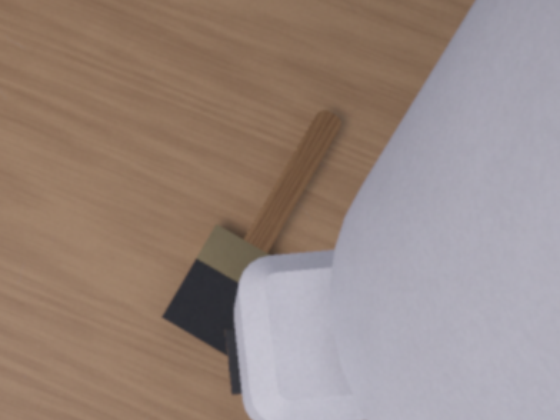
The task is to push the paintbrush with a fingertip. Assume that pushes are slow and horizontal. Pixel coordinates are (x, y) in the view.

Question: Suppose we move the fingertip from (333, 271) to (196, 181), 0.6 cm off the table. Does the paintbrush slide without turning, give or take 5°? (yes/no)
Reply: no

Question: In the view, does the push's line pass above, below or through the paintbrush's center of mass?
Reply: Above it

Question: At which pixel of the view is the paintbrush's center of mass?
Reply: (250, 253)

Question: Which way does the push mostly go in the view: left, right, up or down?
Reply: left
